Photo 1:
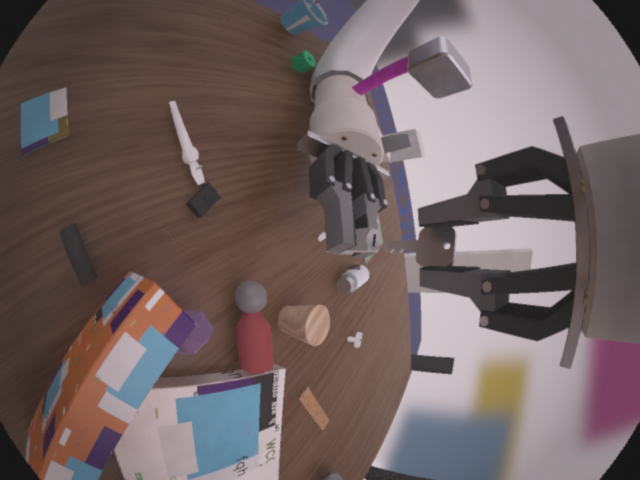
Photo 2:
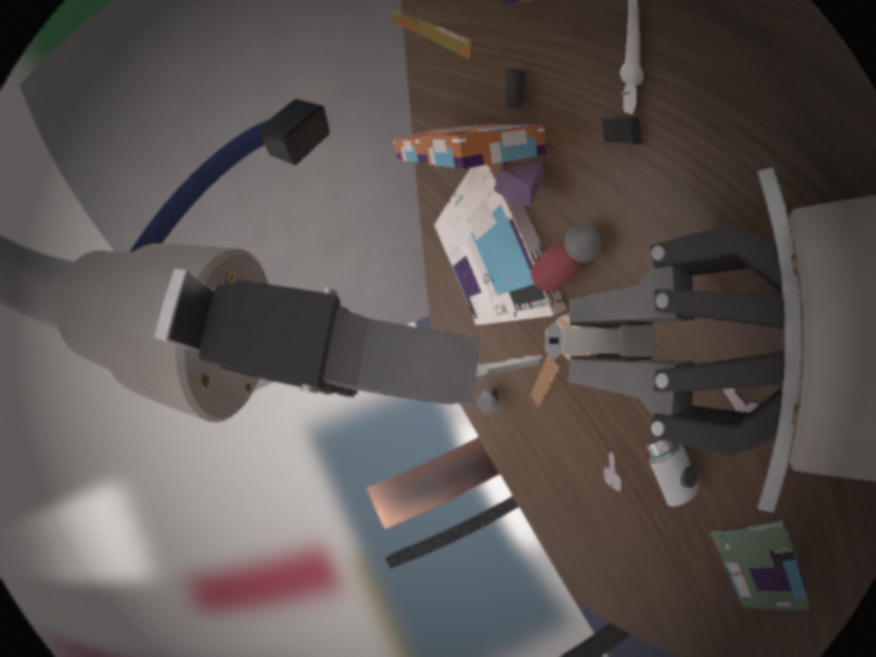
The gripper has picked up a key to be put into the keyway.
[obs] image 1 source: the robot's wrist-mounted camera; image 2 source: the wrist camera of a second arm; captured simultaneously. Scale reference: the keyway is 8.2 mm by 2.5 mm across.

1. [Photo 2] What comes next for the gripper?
Swing the key's tail end 9° up in the image, pivoting on its leading end. Turn it 8° counterclockwise, as seen from its tail end. Move the key 6.6 mm up in the image and 3.3 mm toward the camera. Then push it straight in.

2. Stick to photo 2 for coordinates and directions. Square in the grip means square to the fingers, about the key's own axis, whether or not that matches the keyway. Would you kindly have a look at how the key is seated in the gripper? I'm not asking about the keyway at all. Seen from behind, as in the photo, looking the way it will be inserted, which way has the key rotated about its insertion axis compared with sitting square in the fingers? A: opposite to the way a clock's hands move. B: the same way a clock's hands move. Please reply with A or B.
B

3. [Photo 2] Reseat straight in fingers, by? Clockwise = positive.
-19°
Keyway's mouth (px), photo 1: (374,240)
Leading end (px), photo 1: (384,246)
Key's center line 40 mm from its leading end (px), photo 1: (442,246)
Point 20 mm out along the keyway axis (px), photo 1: (397,239)
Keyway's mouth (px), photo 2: (553,340)
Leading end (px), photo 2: (541,358)
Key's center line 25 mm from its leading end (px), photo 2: (480,370)
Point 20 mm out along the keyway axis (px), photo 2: (505,340)
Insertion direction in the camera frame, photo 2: [0.99, 0.01, 0.11]
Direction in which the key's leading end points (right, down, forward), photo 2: [0.98, -0.15, 0.13]
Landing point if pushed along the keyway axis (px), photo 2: (550,358)
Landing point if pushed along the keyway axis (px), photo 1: (380,246)
